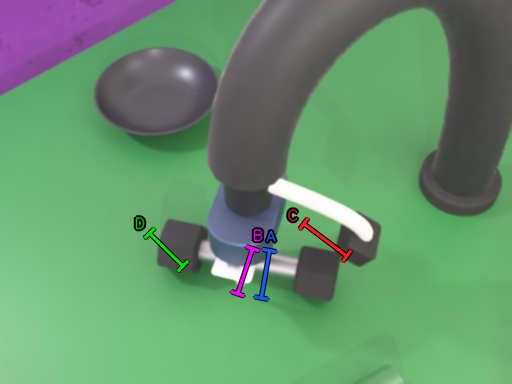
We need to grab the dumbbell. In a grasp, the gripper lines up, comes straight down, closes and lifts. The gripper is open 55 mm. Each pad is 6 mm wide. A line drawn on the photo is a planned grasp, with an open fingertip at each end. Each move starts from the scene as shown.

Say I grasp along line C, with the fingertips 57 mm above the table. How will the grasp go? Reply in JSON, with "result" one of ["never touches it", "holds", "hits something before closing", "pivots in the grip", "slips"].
{"result": "never touches it"}

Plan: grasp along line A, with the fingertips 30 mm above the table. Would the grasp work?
No.

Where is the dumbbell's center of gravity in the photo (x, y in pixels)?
[249, 259]
